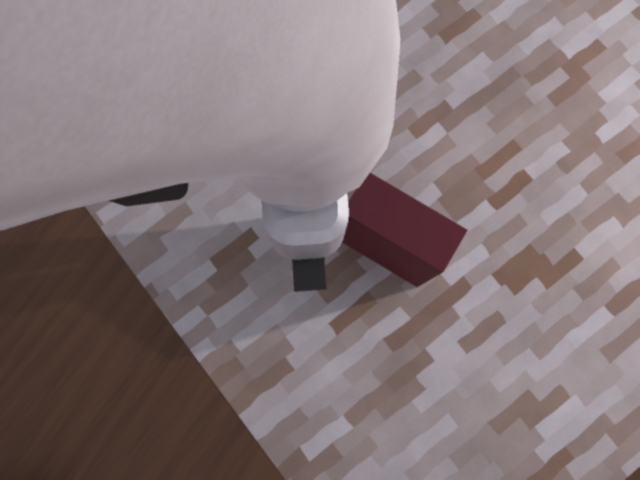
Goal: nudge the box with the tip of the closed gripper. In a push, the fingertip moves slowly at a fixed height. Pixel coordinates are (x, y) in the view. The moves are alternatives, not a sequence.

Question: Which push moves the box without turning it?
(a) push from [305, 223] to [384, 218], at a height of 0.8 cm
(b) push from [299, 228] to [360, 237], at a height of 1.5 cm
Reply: (b)
